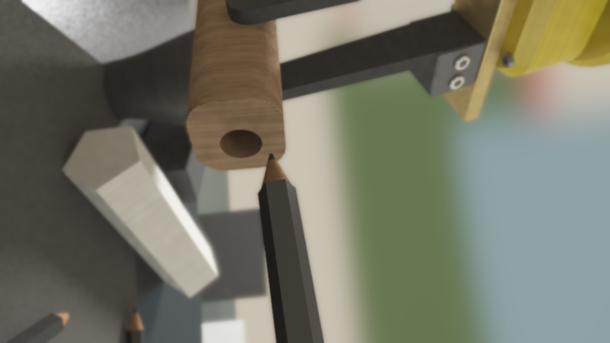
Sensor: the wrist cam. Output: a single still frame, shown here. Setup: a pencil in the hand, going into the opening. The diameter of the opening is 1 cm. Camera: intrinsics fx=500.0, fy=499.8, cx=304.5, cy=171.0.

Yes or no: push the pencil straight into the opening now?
No. Swing the pencil's tail end 4.4° left, pivoting on its leading end. Move the pencil 6.9 mm left and 0.8 mm to the near side. Then guide it straight in.
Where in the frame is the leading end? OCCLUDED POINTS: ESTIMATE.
x=271, y=154
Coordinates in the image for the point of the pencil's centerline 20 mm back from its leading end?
x=282, y=226
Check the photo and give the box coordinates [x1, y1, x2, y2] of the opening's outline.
[219, 129, 262, 158]
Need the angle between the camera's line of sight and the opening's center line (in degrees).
47.6
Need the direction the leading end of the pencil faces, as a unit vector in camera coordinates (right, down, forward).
[-0.16, -0.78, 0.61]
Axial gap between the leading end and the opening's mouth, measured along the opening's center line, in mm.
2.8 mm
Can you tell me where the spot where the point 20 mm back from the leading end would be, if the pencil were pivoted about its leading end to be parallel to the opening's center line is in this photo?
x=274, y=226
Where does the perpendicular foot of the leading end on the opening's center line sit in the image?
x=241, y=152
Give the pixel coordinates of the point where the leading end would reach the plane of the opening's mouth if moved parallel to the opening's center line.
x=270, y=145
